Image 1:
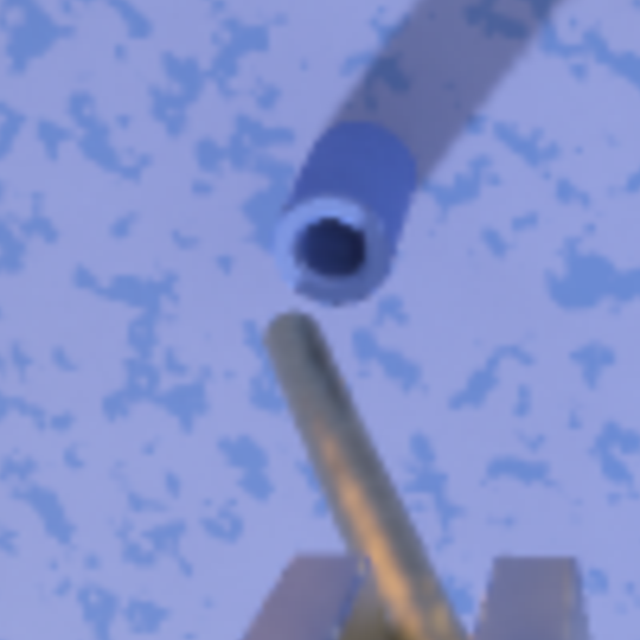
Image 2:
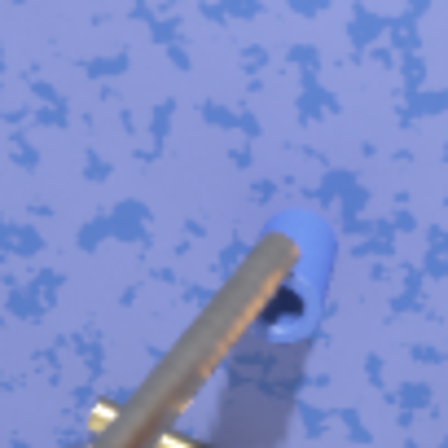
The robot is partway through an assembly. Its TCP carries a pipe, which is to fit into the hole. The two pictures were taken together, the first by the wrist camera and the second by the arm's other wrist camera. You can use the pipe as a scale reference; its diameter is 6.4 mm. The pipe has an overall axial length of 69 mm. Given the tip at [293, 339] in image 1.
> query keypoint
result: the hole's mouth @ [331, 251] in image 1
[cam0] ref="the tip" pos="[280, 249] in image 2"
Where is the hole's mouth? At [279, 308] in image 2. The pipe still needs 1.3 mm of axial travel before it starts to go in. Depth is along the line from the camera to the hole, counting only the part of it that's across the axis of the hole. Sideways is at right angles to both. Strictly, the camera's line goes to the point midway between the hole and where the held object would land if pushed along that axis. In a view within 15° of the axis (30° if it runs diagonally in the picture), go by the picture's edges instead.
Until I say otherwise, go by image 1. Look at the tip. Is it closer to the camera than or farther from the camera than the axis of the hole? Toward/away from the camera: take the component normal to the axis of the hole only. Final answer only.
Farther
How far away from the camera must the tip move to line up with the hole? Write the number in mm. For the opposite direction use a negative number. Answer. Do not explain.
-11
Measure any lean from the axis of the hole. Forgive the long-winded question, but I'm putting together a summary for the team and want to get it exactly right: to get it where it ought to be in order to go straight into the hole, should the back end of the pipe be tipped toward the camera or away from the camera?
Away
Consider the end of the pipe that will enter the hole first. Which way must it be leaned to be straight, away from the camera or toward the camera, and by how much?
Toward the camera, 10°
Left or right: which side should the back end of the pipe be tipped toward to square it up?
Left
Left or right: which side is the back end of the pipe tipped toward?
Right
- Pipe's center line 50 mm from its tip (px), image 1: [405, 593]
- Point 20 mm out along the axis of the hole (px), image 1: [297, 343]
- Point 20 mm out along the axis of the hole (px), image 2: [257, 383]
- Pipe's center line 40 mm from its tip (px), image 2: [135, 430]
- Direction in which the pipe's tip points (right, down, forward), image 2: [0.36, -0.47, 0.81]
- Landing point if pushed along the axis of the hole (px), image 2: [281, 245]
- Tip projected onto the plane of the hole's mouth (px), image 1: [295, 333]
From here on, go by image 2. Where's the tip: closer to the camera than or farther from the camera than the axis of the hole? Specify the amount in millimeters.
Closer, 10 mm
